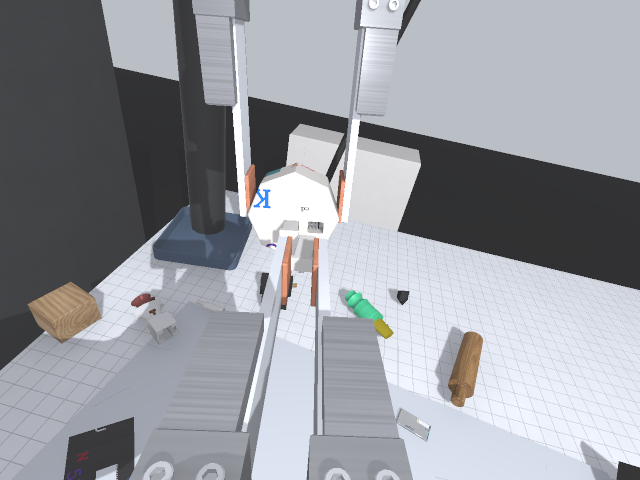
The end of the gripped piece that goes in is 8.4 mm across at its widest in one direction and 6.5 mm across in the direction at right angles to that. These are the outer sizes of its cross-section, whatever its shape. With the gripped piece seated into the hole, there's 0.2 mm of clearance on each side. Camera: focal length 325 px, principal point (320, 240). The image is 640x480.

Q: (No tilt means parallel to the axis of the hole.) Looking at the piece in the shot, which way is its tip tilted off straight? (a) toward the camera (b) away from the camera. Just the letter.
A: a

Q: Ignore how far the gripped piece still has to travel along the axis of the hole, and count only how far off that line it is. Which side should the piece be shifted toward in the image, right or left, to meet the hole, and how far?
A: Right, 4.0 mm

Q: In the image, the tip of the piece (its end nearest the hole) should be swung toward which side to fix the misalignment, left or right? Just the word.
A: left

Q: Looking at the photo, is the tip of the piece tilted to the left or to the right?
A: To the right.
